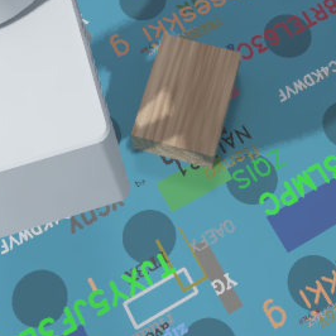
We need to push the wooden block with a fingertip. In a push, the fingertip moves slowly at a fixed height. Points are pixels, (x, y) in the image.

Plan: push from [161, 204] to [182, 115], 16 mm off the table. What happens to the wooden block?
It slides along with almost no turn.
